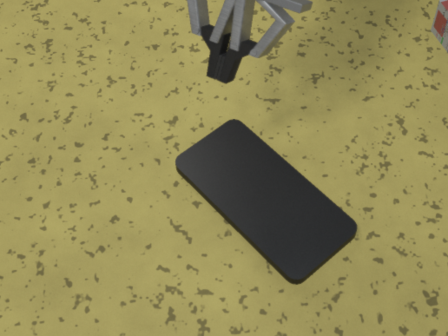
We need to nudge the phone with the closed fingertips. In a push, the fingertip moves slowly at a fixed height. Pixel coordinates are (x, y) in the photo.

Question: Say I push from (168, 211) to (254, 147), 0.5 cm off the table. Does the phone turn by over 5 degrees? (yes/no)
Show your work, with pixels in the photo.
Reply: In the photo, it goes mostly right.
The center of mass is at (262, 195).
The push's line passes above the center of mass.
Pushing right, above the center of mass, turns it clockwise.
Answer: yes
